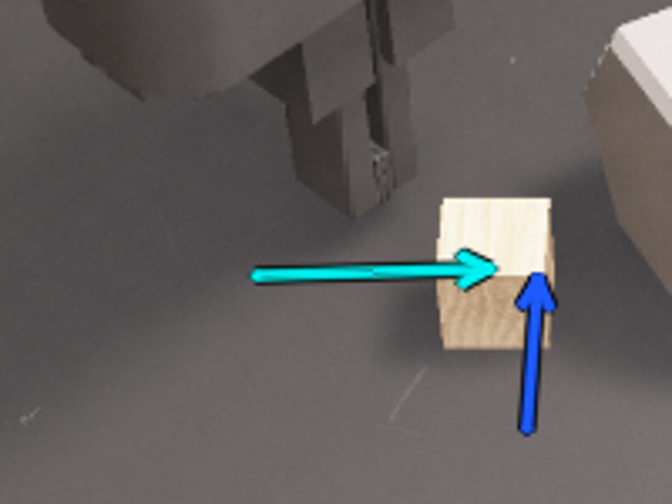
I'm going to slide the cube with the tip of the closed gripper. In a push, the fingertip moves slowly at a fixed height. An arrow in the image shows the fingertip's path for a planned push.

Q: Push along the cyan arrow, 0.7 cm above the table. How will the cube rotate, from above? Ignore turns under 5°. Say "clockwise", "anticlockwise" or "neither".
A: clockwise
